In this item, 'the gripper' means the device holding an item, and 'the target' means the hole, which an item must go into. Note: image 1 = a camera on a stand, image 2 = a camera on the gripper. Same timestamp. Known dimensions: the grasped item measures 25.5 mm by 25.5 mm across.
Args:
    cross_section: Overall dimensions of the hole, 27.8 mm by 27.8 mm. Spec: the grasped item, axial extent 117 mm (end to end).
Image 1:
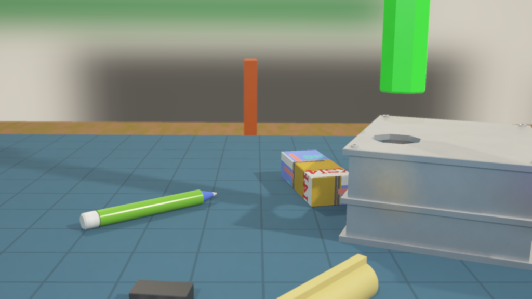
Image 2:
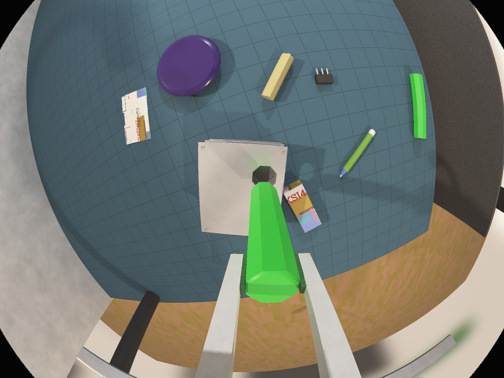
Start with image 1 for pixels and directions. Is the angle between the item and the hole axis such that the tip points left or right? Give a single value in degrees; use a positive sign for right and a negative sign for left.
1

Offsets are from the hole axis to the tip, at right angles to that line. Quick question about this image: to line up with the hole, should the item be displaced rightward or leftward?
It should be displaced leftward.

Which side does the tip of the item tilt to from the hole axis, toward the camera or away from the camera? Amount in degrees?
toward, 2 deg

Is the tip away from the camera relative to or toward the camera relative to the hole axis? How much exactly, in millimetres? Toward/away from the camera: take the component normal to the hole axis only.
away, 9.1 mm

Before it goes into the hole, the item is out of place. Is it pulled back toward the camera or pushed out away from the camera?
Pushed out
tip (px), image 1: (402, 91)
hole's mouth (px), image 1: (396, 138)
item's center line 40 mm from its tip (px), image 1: (406, 23)
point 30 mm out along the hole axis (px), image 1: (399, 88)
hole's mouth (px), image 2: (264, 177)
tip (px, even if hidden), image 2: (263, 193)
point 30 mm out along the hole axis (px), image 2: (265, 186)
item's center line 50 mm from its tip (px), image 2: (266, 218)
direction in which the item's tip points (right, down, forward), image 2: [0.02, -0.37, 0.93]
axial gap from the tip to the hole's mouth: 26.9 mm
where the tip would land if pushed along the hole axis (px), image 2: (263, 185)
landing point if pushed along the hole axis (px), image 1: (399, 136)
